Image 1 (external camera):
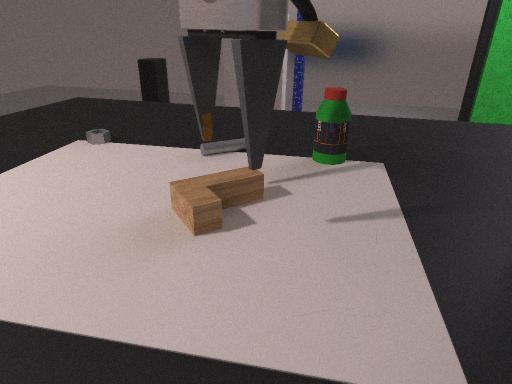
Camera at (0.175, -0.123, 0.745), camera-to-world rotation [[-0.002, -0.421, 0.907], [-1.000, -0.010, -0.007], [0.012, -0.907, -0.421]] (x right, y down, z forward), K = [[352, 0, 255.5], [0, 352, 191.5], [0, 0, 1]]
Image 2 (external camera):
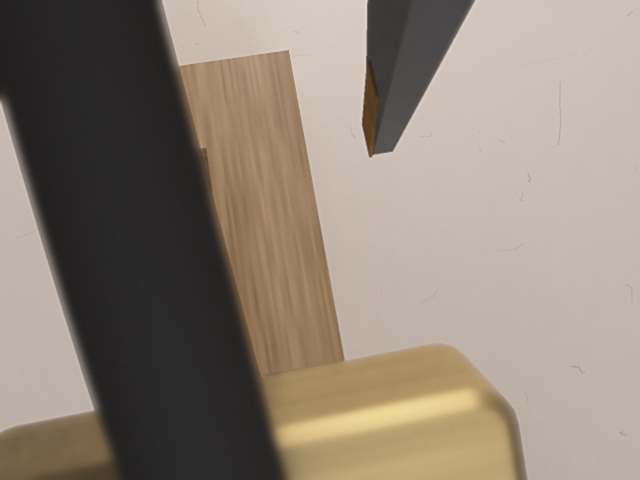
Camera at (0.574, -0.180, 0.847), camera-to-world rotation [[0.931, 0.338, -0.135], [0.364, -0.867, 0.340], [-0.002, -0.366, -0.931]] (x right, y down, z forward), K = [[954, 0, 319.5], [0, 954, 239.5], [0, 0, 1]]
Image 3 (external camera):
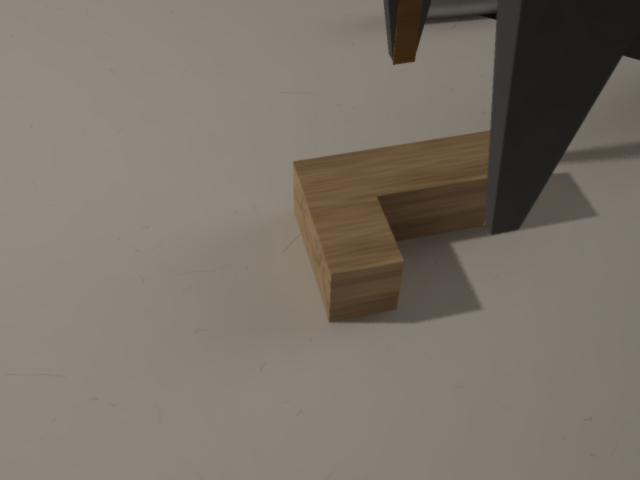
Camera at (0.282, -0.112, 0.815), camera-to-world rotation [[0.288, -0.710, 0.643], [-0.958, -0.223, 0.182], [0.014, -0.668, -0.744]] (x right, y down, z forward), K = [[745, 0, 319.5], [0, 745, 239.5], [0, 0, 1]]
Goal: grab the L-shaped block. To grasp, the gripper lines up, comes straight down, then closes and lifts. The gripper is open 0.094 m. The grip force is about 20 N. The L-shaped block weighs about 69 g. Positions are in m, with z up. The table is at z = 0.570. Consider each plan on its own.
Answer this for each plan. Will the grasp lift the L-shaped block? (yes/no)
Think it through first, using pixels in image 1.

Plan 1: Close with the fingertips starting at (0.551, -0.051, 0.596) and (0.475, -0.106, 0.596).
Open fingertips: (191, 170) and (235, 200)
Their height above the table: 0.026 m
Way in: clear.
The fingers overlap it by 0.004 m from their tips.
Width at the pads: 0.028 m
Once gripped, the pads press on it head-on.
Weight: about 69 g
Center of mass: (214, 195), 0.009 m horizontally from the middle of where it's gripped
The pads can hold that.
Answer: yes

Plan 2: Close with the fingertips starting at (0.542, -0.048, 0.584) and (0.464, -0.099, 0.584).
Open fingertips: (187, 183) and (228, 217)
Their height above the table: 0.014 m
Way in: clear.
The fingers overlap it by 0.017 m from their tips.
Width at the pads: 0.064 m
Once gripped, the pads press on it head-on.
Weight: about 69 g
Center of mass: (214, 195), 0.014 m horizontally from the middle of where it's gripped
The pads can hold that.
Answer: yes

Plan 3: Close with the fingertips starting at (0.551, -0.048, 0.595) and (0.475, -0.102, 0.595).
Open fingertips: (188, 171) and (231, 201)
Their height above the table: 0.025 m
Way in: clear.
The fingers overlap it by 0.006 m from their tips.
Width at the pads: 0.028 m
Once gripped, the pads press on it about 5° from head-on.
Weight: about 69 g
Center of mass: (214, 195), 0.010 m horizontally from the middle of where it's gripped
The pads can hold that.
Answer: yes

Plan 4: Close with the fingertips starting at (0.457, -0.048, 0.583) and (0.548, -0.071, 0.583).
Open fingertips: (172, 221) and (208, 182)
Their height above the table: 0.013 m
Way in: clear.
The fingers overlap it by 0.018 m from their tips.
They meet a corner or a slope.
That's too steep for friction to hold.
Answer: no

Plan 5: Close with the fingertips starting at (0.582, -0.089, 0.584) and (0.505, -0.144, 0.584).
Open fingertips: (226, 171) and (273, 198)
Their height above the table: 0.014 m
Way in: clear.
The fingers overlap it by 0.017 m from their tips.
Width at the pads: 0.028 m
Once gripped, the pads press on it head-on.
Weight: about 69 g
Center of mass: (214, 195), 0.050 m horizontally from the middle of where it's gripped
The pads can hold that.
Answer: yes

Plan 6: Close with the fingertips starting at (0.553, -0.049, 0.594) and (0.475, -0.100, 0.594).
Open fingertips: (189, 171) and (230, 202)
Their height above the table: 0.024 m
Way in: clear.
The fingers overlap it by 0.007 m from their tips.
Width at the pads: 0.028 m
Once gripped, the pads press on it head-on.
Weight: about 69 g
Center of mass: (214, 195), 0.010 m horizontally from the middle of where it's gripped
The pads can hold that.
Answer: yes

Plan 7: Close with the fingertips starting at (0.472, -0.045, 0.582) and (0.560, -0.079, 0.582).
Open fingertips: (173, 214) and (217, 179)
Their height above the table: 0.012 m
Way in: clear.
The fingers overlap it by 0.018 m from their tips.
They meet a corner or a slope.
That's too steep for friction to hold.
Answer: no

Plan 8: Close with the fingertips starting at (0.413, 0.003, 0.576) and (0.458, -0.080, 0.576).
Open fingertips: (99, 255) and (207, 228)
Their height above the table: 0.006 m
Way in: a finger hits the L-shaped block at (206, 204).
Answer: no
